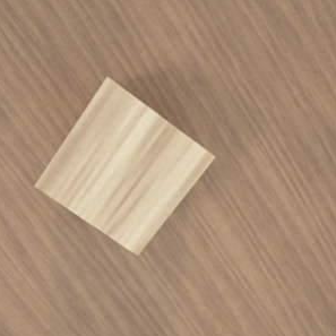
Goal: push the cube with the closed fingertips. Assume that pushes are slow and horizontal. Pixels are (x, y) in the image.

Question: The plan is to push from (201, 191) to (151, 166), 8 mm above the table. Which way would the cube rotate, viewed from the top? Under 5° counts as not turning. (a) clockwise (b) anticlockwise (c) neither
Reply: c
